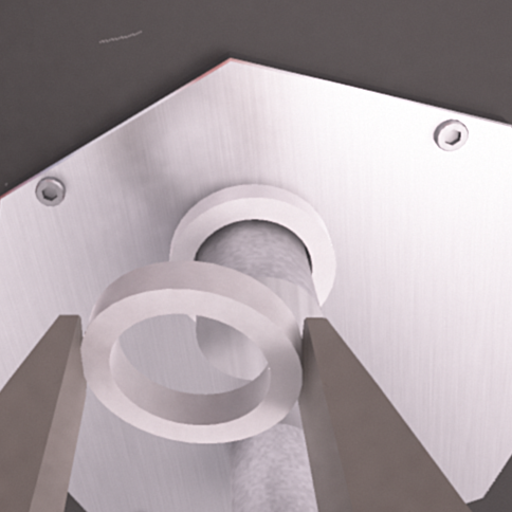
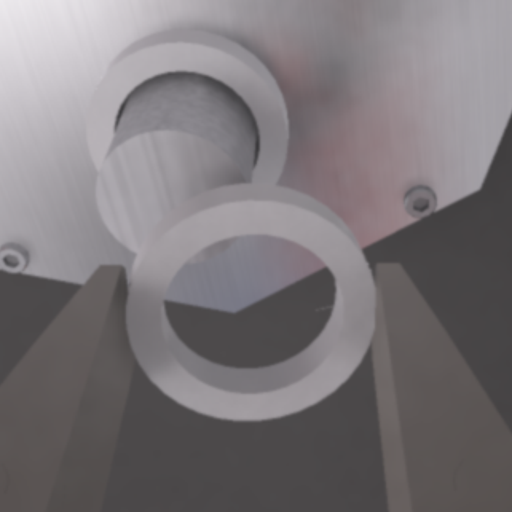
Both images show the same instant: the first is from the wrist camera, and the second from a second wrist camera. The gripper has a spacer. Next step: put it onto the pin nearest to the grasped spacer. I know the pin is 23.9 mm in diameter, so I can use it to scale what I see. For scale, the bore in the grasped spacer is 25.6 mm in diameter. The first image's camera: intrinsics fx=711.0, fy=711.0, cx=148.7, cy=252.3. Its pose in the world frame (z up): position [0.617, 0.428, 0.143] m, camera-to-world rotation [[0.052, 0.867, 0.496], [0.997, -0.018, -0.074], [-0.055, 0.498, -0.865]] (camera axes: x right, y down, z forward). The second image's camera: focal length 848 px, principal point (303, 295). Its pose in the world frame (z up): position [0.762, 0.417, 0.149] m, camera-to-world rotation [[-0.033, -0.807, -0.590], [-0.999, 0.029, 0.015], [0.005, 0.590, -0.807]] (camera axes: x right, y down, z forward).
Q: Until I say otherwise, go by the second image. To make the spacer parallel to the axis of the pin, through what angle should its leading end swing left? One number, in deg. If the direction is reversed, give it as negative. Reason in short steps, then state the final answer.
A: Leading end at (250, 295)
10 mm back along its center line: (255, 329)
If it were straight, that would be at (247, 338)
The difference has a component of 6.1 px right
At about 7.27 px/mm, that's 6.1 / 7.27 = 0.8 mm
Its tail end leans asin(0.8 / 10) = 5° that way, so its leading end points left
So: -5

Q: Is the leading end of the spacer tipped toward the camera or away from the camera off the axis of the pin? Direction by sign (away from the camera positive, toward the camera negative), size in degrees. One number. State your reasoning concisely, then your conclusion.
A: Leading end at (250, 295)
10 mm back along its center line: (255, 329)
If it were straight, that would be at (247, 338)
The difference has a component of 9.3 px toward the camera
At about 5.69 px/mm, that's 9.3 / 5.69 = 1.6 mm
Its tail end leans asin(1.6 / 10) = 9° that way, so its leading end points away from the camera
So: 9

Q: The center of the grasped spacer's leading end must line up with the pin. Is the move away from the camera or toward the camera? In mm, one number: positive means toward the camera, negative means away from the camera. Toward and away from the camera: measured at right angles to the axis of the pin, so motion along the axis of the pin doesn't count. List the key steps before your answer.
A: The second image: leading end at (250, 295), pin at (173, 201)
The first image: leading end at (193, 342), pin at (259, 330)
Let g be the gap along the axis, d the offset away from the second image's camera, and s the offset to the right in the second image
s ≈ 13.6 mm
In the second image it looks 10.7 mm out along the axis: 0.51 g + 0.85 d - 0.09 s = 10.7
In the first image it looks 0.6 mm out along the axis: 0.59 g - 0.75 d - 0.28 s = 0.6
Solving: g = 14.4 mm, d = 5.4 mm
So: 5.4
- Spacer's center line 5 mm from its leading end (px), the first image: (190, 364)
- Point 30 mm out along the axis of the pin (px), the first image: (275, 448)
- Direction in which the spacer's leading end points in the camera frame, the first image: [0.16, -0.61, 0.77]
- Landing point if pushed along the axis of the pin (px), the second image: (254, 243)
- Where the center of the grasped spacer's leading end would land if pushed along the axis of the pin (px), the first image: (193, 295)

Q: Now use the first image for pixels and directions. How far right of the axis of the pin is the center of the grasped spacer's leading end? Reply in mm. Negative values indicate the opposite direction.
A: -11.6

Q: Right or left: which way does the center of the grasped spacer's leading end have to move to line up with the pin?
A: Right
